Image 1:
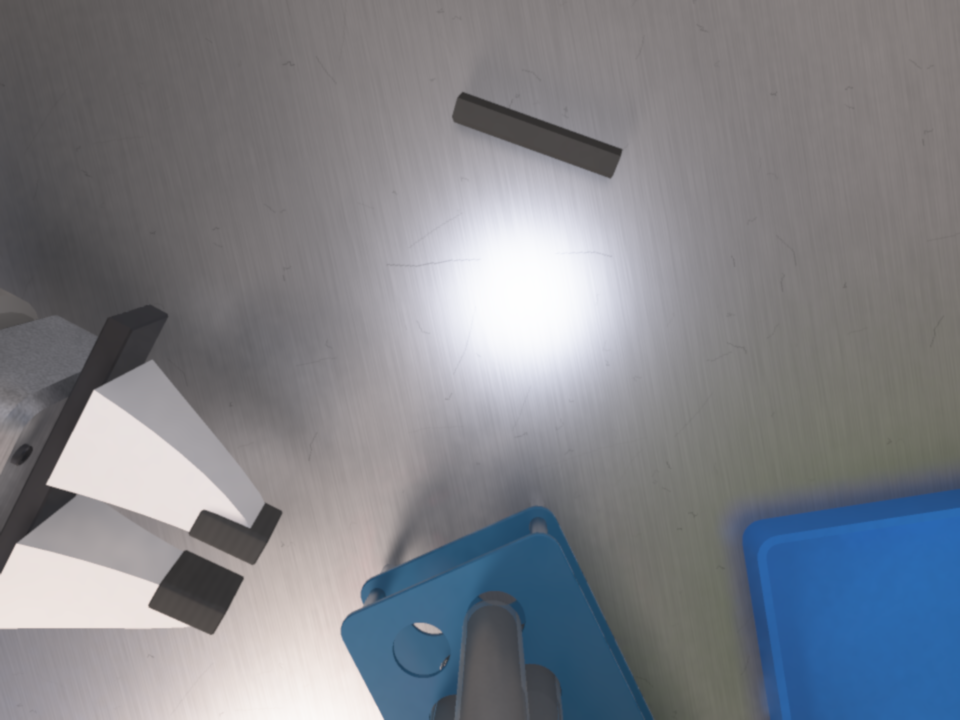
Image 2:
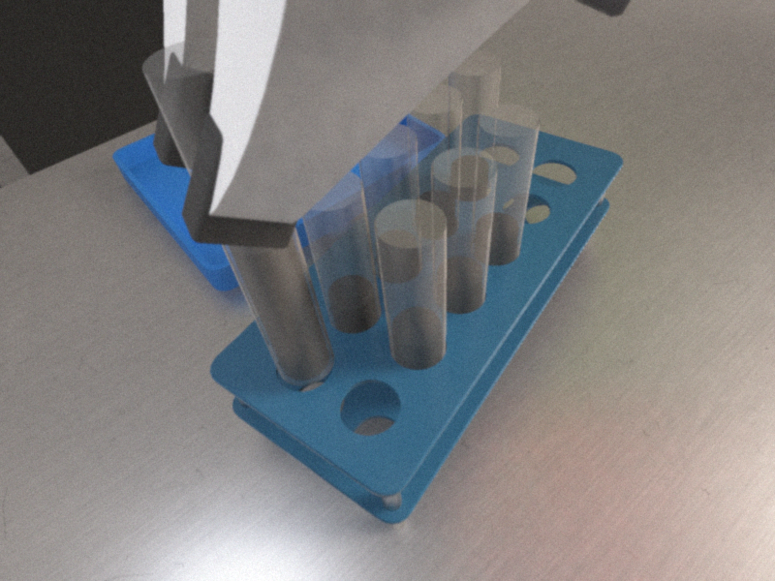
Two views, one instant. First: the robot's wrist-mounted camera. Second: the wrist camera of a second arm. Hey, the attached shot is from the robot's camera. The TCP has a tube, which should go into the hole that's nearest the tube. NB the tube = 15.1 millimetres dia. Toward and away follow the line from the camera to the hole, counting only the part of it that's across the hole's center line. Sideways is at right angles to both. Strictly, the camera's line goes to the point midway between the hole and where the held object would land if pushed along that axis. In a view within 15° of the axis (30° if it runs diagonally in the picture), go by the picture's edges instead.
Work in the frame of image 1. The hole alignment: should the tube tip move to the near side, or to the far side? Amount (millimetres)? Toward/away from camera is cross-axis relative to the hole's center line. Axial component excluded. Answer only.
near side, 0.7 mm
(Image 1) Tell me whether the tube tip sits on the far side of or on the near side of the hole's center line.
far side
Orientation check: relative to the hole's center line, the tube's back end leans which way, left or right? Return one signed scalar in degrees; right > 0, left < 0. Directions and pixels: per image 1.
3
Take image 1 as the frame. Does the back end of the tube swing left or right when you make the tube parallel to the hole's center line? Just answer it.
left
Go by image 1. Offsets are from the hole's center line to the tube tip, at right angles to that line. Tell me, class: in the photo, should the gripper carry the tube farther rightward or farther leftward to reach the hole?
It should carry it farther rightward.
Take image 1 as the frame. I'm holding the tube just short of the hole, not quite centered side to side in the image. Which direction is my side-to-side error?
Leftward.
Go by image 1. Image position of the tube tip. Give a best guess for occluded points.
[491, 625]
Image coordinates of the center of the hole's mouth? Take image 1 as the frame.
[495, 619]
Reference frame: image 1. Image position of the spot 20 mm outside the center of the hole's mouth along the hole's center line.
[491, 665]
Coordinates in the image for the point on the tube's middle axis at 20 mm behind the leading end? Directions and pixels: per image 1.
[492, 672]
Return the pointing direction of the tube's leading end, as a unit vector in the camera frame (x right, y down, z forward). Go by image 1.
[0.02, -0.10, 0.99]
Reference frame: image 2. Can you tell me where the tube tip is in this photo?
[307, 363]
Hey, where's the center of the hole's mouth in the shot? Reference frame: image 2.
[304, 366]
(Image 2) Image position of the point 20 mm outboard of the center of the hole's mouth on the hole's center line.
[288, 321]
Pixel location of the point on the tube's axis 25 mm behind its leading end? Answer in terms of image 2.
[283, 301]
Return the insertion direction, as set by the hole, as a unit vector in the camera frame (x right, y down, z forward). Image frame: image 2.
[0.08, 0.65, 0.76]
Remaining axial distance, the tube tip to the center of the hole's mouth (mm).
1.9 mm
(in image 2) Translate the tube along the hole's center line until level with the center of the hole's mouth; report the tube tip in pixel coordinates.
[308, 367]
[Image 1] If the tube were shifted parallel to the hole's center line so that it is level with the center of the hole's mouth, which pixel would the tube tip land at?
[492, 621]
